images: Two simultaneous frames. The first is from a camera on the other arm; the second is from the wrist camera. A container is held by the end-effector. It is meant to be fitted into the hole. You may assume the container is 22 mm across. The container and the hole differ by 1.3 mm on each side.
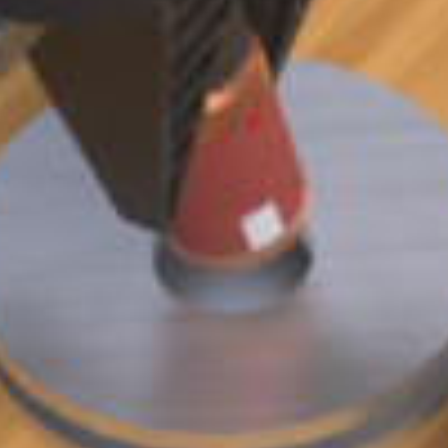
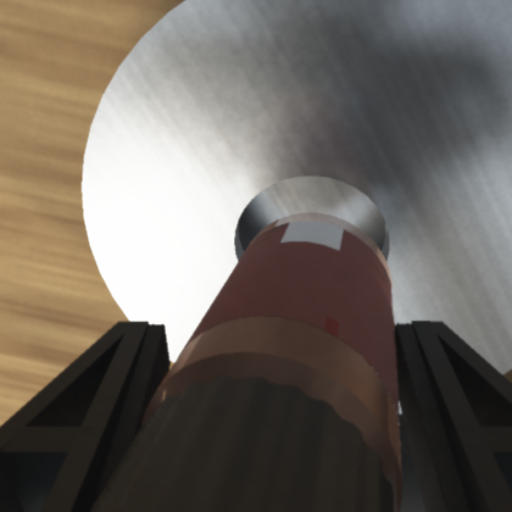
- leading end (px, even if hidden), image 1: (241, 222)
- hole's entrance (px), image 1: (232, 252)
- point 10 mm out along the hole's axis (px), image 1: (229, 205)
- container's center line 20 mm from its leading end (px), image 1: (207, 132)
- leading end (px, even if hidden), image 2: (315, 278)
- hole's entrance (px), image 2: (311, 246)
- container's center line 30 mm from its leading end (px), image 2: (273, 435)
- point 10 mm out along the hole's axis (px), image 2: (310, 286)
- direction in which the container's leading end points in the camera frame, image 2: [0.19, -0.21, 0.96]
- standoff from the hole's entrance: 6.3 mm
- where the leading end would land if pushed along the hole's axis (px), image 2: (315, 254)
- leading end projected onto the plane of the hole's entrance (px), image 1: (243, 251)

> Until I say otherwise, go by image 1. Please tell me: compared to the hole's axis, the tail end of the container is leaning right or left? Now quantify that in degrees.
left, 12°

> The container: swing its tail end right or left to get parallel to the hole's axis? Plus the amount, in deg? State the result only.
right, 12°

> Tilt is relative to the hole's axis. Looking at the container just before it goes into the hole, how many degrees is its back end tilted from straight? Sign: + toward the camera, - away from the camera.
+2°

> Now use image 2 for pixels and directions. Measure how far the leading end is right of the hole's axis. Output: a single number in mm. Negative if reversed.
0.8
